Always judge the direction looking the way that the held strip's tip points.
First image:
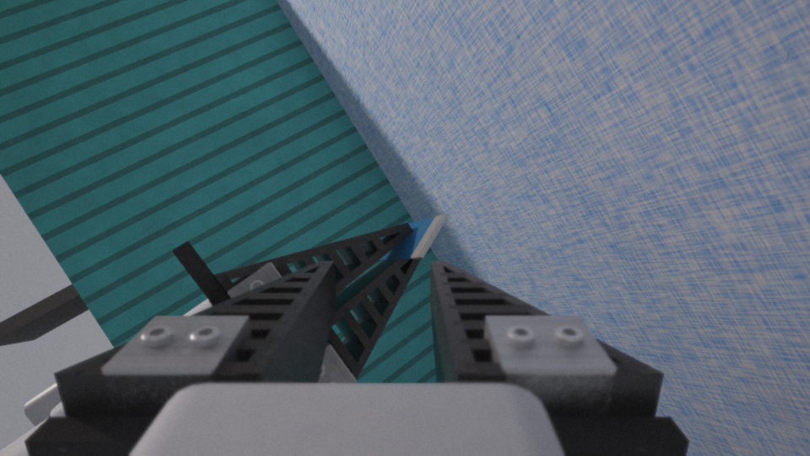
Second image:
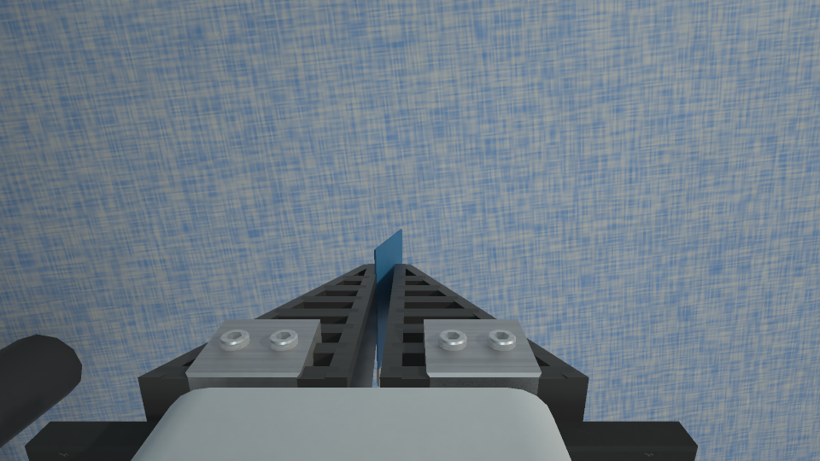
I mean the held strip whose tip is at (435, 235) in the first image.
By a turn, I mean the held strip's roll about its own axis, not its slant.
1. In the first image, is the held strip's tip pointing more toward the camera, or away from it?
Toward
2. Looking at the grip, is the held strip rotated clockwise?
Yes
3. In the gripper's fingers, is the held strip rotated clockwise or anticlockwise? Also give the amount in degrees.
Clockwise, 20°
